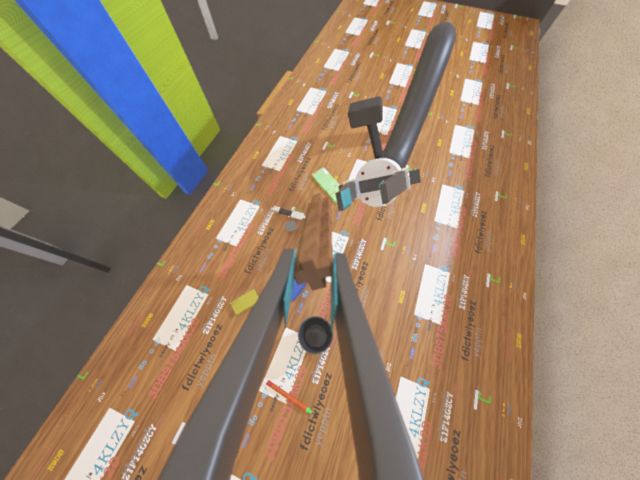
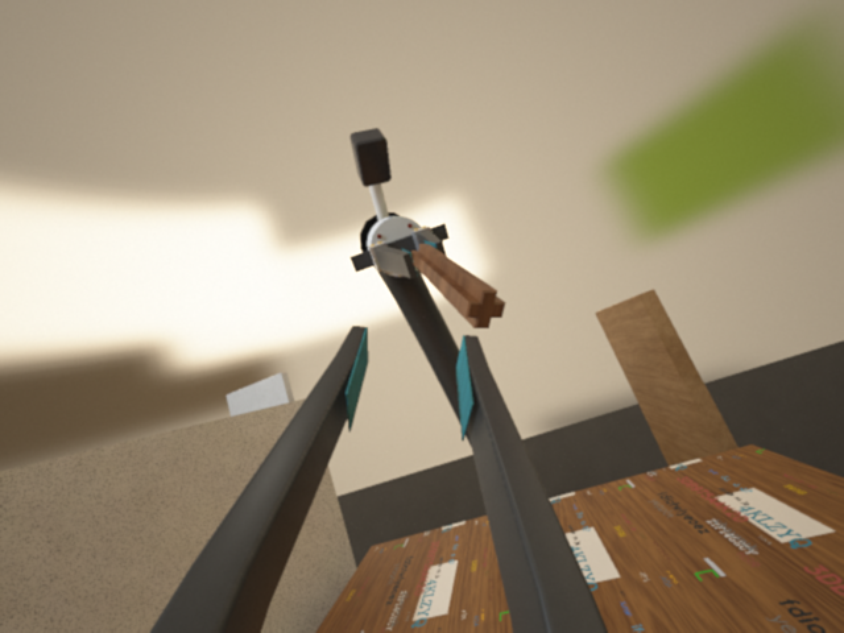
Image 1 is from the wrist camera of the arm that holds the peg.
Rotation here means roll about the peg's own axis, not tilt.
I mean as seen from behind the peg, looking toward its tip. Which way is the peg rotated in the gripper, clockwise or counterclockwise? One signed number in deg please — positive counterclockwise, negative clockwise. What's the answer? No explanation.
23.8
